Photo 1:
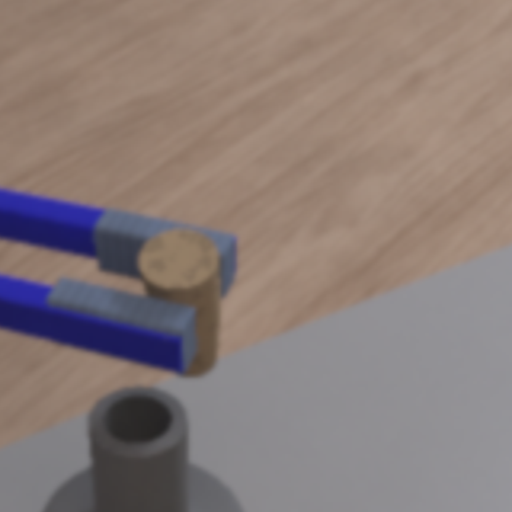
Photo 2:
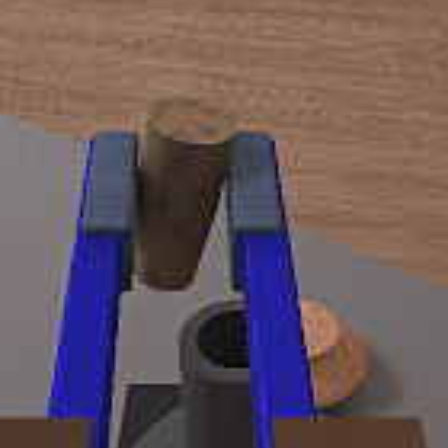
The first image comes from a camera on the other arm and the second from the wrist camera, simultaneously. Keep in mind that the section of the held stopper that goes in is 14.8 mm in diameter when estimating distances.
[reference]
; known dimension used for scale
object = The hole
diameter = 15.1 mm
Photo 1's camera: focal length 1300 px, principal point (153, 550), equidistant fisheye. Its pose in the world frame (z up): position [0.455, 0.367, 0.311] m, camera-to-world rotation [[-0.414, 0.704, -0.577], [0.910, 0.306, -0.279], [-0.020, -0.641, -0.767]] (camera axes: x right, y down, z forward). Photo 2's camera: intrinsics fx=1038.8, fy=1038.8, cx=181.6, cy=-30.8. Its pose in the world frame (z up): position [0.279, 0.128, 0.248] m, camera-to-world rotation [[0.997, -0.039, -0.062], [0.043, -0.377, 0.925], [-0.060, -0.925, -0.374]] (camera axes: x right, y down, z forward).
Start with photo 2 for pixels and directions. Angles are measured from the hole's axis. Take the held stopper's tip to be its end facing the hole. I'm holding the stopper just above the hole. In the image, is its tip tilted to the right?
No

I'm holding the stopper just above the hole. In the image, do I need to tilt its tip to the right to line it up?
Yes

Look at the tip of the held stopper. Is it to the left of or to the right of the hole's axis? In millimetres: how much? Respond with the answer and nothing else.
12.6 mm left

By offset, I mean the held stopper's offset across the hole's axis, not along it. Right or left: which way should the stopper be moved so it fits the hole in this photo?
right

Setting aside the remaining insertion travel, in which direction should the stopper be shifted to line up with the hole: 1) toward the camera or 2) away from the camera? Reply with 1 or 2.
1

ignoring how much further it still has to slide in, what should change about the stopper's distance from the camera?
make it closer
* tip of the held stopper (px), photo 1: (191, 357)
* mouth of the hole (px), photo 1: (137, 419)
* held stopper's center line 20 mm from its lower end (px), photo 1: (183, 298)
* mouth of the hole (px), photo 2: (237, 338)
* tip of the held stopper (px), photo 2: (164, 271)
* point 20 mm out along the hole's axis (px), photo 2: (232, 247)
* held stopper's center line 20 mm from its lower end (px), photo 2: (181, 180)
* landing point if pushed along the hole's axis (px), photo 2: (167, 313)
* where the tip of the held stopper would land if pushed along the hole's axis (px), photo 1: (191, 389)
